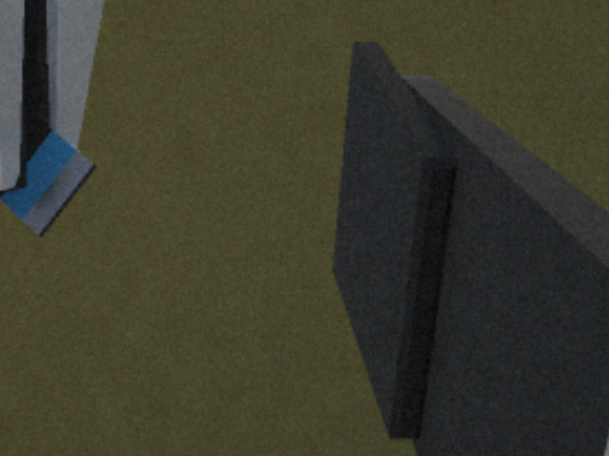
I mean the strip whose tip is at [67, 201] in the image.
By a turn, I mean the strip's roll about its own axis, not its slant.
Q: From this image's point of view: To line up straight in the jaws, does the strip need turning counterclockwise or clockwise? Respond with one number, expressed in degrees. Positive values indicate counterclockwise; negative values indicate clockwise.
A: 16
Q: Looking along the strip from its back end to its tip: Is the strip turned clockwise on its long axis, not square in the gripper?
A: No
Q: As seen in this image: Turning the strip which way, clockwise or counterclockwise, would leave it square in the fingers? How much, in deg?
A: Counterclockwise, 16°
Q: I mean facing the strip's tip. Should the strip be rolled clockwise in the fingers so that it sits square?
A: No
